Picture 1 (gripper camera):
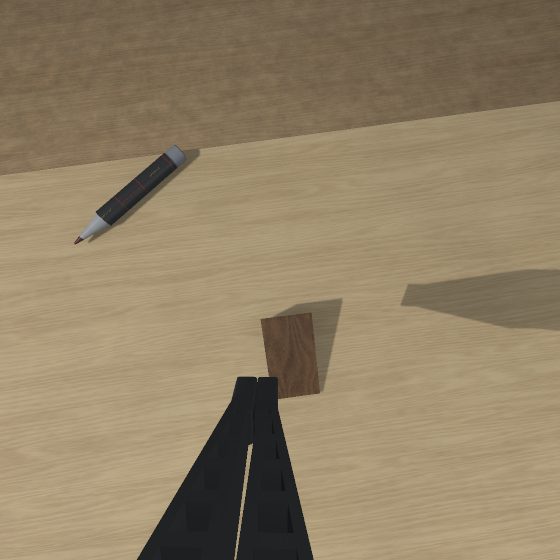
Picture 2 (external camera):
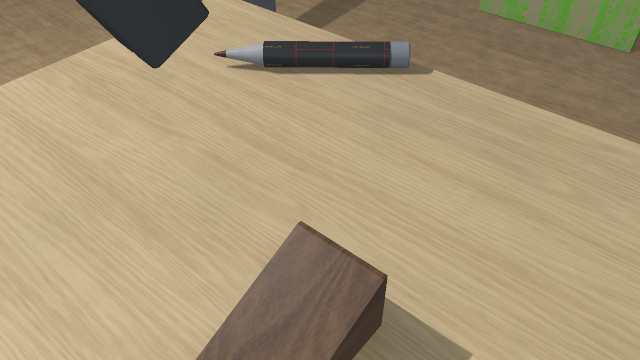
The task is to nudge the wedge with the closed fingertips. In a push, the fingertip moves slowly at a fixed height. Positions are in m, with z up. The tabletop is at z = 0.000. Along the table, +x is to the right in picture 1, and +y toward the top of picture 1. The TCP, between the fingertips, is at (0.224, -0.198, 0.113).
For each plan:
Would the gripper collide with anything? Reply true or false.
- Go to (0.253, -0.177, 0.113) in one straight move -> false
